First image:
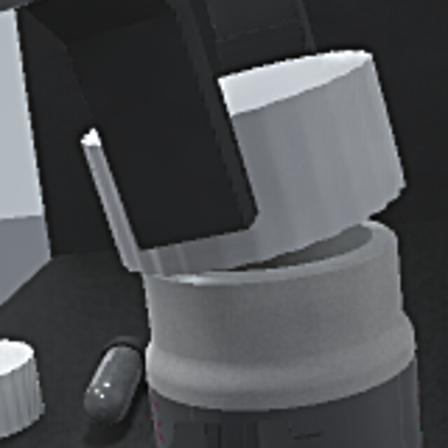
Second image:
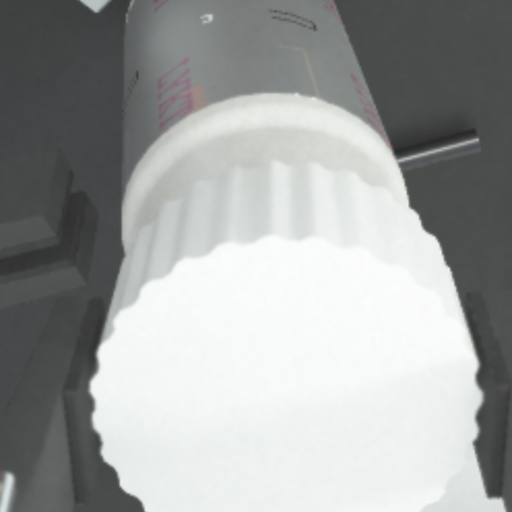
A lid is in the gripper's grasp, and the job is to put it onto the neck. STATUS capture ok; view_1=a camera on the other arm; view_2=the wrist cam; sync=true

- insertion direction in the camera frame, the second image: [-0.11, -0.52, 0.85]
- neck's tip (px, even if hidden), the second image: (279, 299)
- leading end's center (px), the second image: (284, 316)
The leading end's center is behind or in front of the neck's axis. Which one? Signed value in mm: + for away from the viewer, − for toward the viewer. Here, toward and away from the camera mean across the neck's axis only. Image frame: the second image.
-0.6
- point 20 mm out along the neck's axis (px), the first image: (256, 143)
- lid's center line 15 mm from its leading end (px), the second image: (285, 368)
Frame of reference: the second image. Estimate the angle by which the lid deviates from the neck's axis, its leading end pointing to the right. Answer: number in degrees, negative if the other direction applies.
5
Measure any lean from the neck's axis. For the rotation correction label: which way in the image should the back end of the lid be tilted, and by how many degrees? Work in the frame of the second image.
Right, 5°
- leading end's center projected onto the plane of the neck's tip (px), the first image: (265, 243)
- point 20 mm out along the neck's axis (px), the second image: (294, 380)
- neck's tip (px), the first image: (268, 243)
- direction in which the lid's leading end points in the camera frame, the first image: [0.29, 0.91, 0.30]
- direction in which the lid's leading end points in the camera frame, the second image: [0.00, -0.39, 0.92]
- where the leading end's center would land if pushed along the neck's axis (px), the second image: (280, 296)
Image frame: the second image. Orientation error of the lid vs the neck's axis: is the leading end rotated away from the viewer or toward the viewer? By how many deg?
9 degrees away
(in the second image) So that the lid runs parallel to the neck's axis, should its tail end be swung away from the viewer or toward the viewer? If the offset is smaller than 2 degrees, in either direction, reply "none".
away
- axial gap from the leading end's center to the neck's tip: 5.4 mm
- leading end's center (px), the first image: (262, 216)
